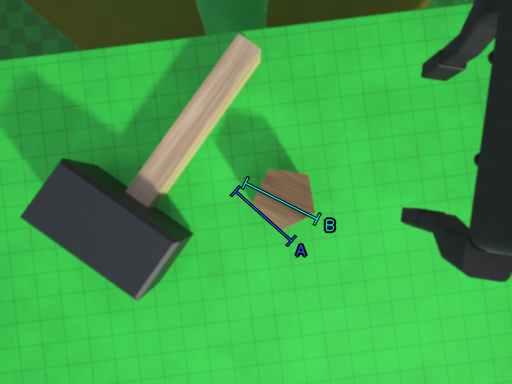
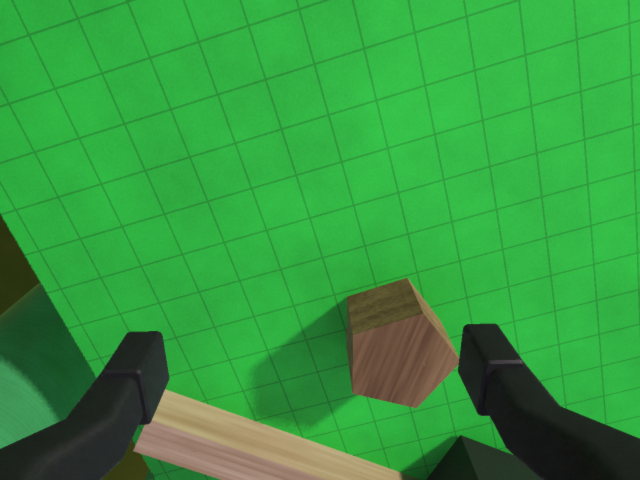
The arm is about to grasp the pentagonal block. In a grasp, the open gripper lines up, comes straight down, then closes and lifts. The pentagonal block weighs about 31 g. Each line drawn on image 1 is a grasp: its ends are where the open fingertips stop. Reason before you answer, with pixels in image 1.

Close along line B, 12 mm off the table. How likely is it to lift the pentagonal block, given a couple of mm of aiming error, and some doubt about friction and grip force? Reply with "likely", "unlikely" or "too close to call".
Open fingertips: (245, 183) and (317, 219)
Way in: clear.
The fingers overlap it by 21 mm from their tips.
Width at the pads: 45 mm
Once gripped, the pads press on it head-on.
Weight: about 31 g
Center of mass: (283, 198), 4 mm horizontally from the middle of where it's gripped
The pads can hold that.
Answer: likely
